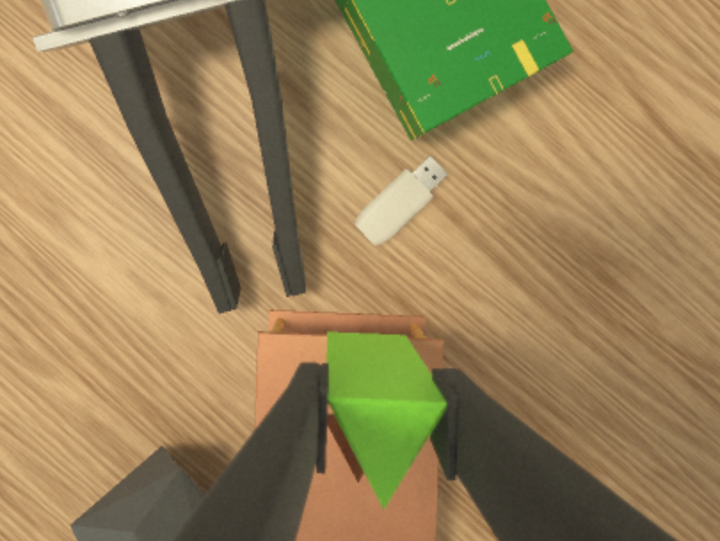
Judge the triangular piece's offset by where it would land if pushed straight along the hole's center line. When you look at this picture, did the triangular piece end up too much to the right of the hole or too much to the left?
right
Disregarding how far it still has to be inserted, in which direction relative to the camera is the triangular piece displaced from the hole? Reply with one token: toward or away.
toward
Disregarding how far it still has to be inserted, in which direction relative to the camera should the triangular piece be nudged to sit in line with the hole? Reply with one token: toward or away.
away
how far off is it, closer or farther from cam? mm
closer, 33.1 mm
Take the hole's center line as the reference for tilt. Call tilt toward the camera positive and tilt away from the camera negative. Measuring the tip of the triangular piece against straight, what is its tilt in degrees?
-3.1°
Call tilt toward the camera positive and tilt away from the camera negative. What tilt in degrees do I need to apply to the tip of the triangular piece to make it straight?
+3.1°
